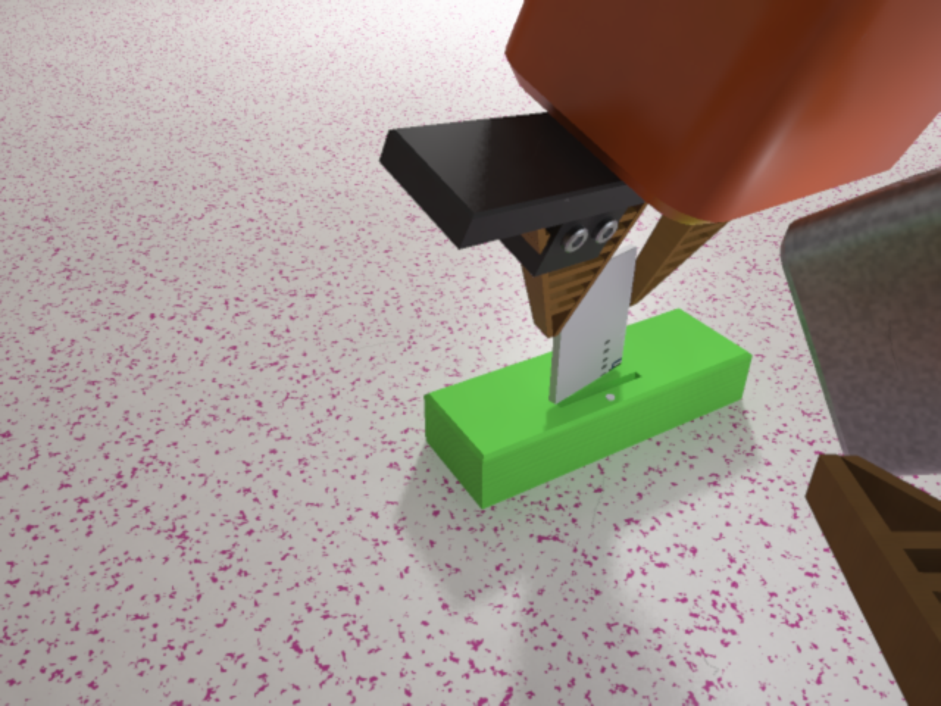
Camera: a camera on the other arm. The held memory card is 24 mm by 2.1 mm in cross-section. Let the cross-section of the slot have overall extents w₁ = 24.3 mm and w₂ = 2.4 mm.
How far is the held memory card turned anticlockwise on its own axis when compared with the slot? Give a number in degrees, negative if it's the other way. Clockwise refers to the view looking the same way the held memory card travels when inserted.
+12

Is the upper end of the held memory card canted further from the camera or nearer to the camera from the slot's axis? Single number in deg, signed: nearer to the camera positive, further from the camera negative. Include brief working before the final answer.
If it were straight, the held memory card would be seen about 54° from end-on
It's seen about 54° from end-on
Its upper end leans 54 - 54 = 0°
So: 0

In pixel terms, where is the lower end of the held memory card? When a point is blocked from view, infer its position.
[586, 382]

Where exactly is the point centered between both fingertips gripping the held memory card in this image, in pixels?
[588, 313]

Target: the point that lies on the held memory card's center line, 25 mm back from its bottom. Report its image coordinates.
[596, 290]

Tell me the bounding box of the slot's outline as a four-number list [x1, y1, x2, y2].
[554, 371, 642, 407]

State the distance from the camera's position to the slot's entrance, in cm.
18.4 cm

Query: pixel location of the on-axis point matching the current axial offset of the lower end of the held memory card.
[599, 385]

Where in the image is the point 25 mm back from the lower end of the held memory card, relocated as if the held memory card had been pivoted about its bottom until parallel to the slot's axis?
[596, 290]

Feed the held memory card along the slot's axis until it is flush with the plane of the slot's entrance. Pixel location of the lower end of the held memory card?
[585, 385]
